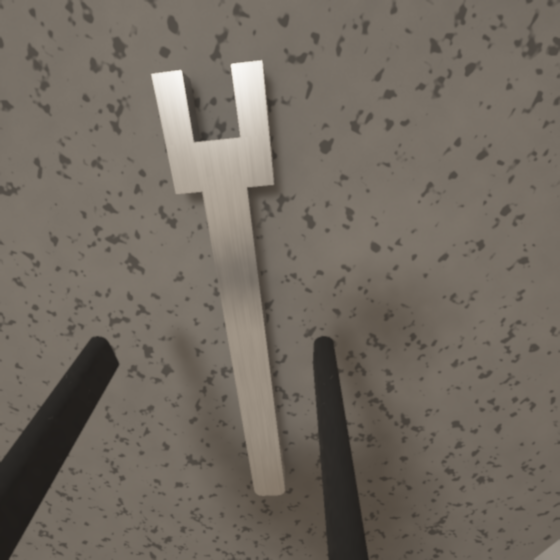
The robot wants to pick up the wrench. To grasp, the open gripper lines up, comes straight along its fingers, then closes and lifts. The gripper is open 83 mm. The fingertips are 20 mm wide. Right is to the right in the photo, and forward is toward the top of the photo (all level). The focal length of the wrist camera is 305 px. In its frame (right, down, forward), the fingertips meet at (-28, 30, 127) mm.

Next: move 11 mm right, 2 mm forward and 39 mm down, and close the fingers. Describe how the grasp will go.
It's held firmly, and lifts cleanly.

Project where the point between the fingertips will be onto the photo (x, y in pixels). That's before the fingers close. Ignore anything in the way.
(249, 307)

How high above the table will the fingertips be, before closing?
9 mm
